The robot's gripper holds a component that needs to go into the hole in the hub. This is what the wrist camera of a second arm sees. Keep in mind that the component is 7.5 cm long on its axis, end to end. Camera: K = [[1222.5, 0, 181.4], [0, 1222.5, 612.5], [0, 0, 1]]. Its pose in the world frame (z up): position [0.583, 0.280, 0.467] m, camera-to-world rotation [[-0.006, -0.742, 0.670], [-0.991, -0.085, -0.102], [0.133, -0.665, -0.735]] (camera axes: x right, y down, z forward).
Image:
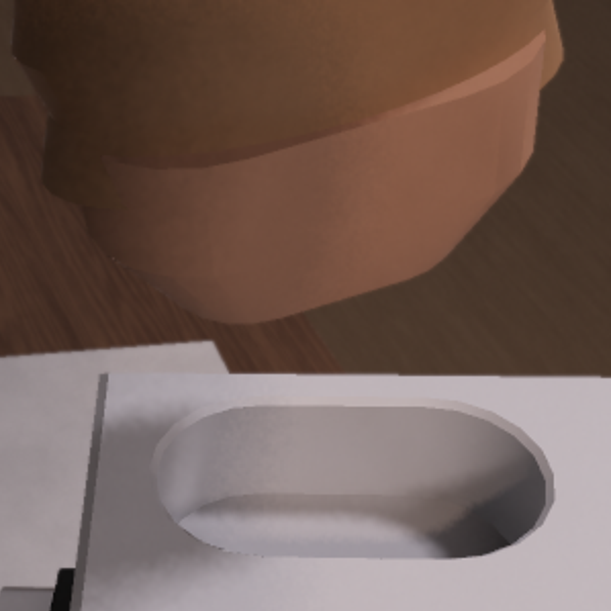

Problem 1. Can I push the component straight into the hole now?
Not yet. Swing the component's tail end 6° right and 3° away from the camera, pivoting on its tip. Turn it 20° clockwise, as seen from its tail end. Shift the component 4 mm right and 3 mm toward the camera. Then slide it straight in.
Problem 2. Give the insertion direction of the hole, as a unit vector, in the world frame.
[0.02, -0.15, -0.99]
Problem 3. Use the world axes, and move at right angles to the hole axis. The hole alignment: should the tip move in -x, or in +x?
-x
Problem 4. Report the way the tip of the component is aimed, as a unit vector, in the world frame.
[0.05, -0.25, -0.97]
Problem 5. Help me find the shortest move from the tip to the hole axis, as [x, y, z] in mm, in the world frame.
[-3.8, -3.8, 0.5]
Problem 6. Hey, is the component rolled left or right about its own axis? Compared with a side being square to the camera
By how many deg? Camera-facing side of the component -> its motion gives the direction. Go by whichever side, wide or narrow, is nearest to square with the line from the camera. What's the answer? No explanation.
right, 20°
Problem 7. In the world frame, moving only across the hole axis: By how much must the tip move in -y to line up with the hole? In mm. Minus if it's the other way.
4
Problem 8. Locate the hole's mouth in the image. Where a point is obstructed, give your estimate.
(350, 472)
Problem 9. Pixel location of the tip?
(310, 252)
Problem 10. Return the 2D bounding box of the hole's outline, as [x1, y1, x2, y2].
[158, 400, 546, 553]
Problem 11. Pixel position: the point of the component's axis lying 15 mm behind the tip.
(301, 36)
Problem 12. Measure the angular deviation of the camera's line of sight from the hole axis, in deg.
48°
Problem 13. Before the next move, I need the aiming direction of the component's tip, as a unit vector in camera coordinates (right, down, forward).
[0.12, 0.63, 0.77]
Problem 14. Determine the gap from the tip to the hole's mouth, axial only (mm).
17 mm
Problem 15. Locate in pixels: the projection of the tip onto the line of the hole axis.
(373, 282)
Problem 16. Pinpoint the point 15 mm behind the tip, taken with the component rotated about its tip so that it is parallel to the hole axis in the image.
(327, 31)
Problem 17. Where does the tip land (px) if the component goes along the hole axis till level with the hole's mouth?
(296, 440)
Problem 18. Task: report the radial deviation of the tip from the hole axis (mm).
5 mm
